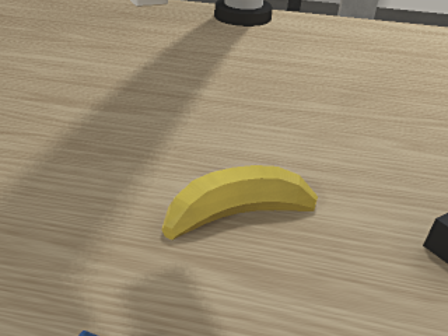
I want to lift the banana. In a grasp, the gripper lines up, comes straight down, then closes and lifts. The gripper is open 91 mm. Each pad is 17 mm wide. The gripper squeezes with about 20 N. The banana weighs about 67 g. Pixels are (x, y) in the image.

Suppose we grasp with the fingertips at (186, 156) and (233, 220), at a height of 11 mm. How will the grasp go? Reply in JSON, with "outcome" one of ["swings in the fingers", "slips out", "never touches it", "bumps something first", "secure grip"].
{"outcome": "secure grip"}
